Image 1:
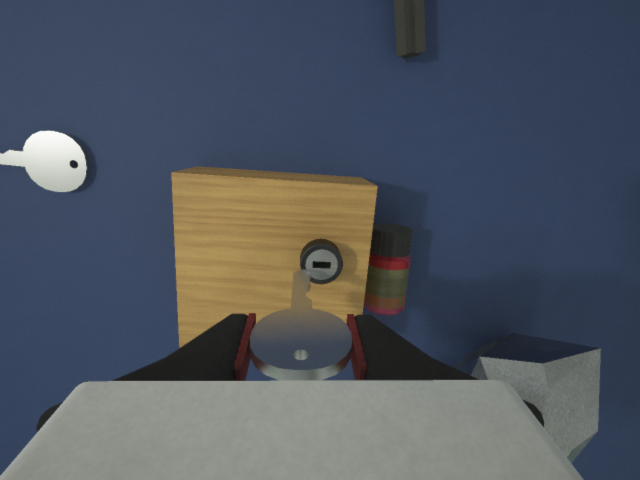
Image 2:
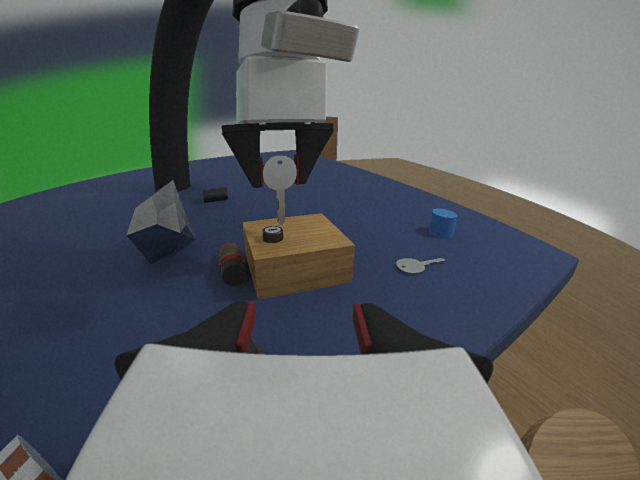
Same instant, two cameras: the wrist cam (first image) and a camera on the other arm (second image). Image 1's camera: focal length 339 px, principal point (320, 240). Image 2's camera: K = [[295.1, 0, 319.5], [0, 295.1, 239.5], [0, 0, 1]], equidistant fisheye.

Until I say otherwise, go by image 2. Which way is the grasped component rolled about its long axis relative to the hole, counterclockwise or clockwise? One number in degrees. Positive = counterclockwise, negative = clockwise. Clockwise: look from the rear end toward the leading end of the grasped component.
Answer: 2
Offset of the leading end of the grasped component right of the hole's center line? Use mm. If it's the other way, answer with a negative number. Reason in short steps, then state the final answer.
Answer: Leading end at (280, 224), hole at (272, 229)
Gap along the axis ≈ 2.7 mm
Pushed straight in, it lands at (280, 227)
Its miss has a component of 8.3 px right
Scale that way ≈ 1.18 px/mm
Offset = 8.3 / 1.18 = 7.0 mm
So: 7.0
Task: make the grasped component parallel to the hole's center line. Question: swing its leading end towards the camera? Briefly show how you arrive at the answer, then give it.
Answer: If it were straight, the grasped component would be seen about 68° from end-on
It's seen about 72° from end-on
Its rear end leans 72 - 68 = 4° away from the camera, so its leading end points towards the camera
So: No
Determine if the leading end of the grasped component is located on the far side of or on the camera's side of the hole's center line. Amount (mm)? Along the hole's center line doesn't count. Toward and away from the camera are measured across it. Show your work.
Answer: Image 2: leading end at (280, 224), hole at (272, 229)
Image 1: leading end at (302, 272), hole at (321, 264)
Let g be the gap along the axis, d the offset away from image 2's camera, and s the offset to the right in image 2
s ≈ 7.0 mm
In image 2 it looks 4.1 mm out along the axis: 0.92 g + 0.39 d - 0.01 s = 4.1
In image 1 it looks 1.6 mm out along the axis: 0.35 g + 0.84 d - 0.41 s = 1.6
Solving: g = 2.8 mm, d = 4.2 mm
So: 4.2 mm to the far side
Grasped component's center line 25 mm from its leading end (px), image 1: (301, 304)
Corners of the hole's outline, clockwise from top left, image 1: (312, 261), (331, 261), (330, 268), (312, 267)
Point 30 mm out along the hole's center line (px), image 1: (327, 296)
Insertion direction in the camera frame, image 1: [-0.06, -0.27, 0.96]
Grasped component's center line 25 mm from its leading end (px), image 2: (279, 195)
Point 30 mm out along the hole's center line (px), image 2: (271, 195)
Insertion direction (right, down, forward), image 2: [-0.02, 0.90, 0.43]
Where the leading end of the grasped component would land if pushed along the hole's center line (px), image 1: (302, 270)
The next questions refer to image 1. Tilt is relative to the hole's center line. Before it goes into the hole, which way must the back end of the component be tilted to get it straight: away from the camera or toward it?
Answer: The back end must be tilted 4° toward the camera.
